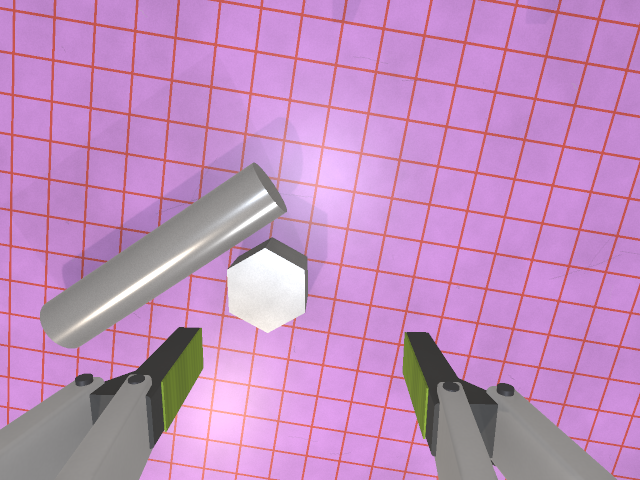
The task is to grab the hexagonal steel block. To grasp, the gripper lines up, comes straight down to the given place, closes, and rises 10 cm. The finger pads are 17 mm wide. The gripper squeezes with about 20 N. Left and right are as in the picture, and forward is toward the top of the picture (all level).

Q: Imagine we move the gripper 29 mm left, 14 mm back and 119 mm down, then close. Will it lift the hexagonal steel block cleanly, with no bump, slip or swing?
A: Yes.

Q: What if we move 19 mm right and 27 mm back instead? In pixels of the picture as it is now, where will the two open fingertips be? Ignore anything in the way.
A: [255, 412] and [450, 417]

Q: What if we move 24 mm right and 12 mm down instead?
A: [270, 335] and [458, 339]

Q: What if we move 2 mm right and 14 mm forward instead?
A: [205, 313] and [409, 317]

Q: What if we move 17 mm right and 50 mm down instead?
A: [265, 303] and [421, 306]

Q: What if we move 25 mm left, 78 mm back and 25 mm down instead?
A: [175, 475] and [336, 479]

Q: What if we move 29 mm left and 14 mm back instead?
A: [130, 379] and [326, 383]

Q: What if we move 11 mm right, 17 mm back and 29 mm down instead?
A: [246, 353] and [415, 357]
